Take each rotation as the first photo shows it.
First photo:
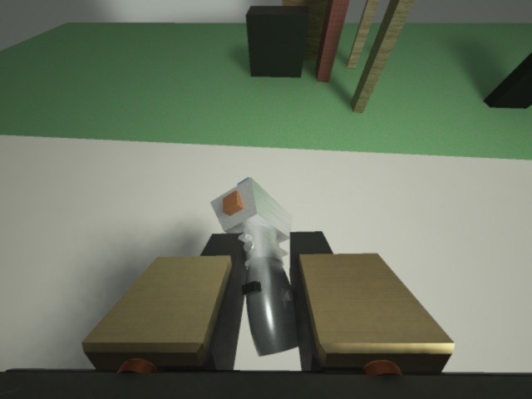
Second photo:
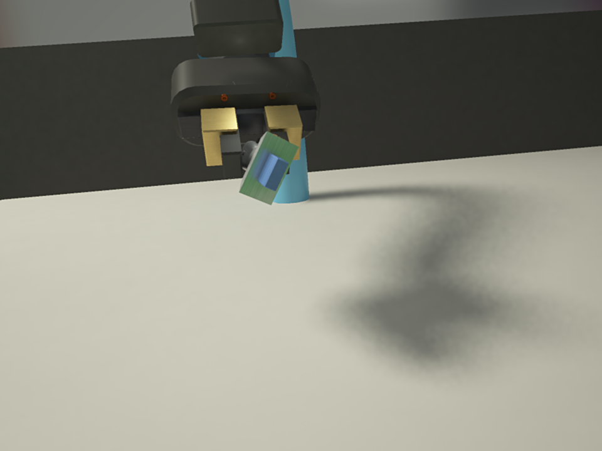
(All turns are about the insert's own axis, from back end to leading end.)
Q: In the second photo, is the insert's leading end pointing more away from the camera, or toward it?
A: Toward
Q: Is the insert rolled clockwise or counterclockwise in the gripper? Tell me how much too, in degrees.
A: Counterclockwise, 29 deg
